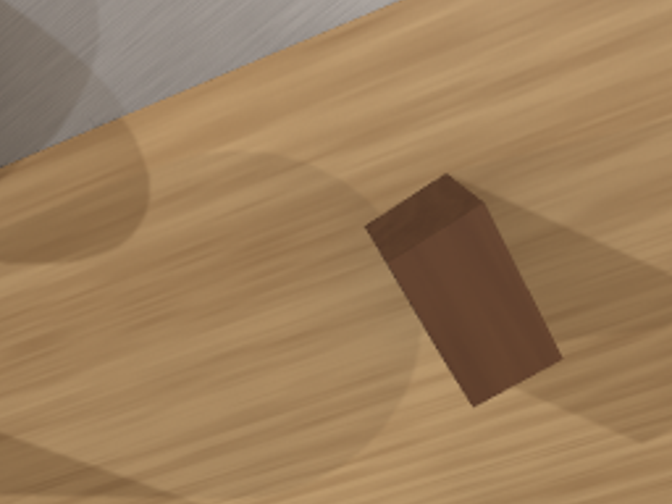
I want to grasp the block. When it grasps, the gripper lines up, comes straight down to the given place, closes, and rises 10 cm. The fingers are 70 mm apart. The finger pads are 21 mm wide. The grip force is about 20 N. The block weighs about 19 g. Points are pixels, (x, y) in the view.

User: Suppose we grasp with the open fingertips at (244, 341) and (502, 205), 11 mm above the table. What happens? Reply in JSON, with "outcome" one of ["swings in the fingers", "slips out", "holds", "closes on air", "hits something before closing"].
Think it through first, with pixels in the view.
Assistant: Way in: clear.
The fingers overlap it by 20 mm from their tips.
Width at the pads: 25 mm
Once gripped, the pads press on it head-on.
Weight: about 19 g
Center of mass: (459, 289), 15 mm horizontally from the middle of where it's gripped
The pads can hold that.
Answer: {"outcome": "holds"}
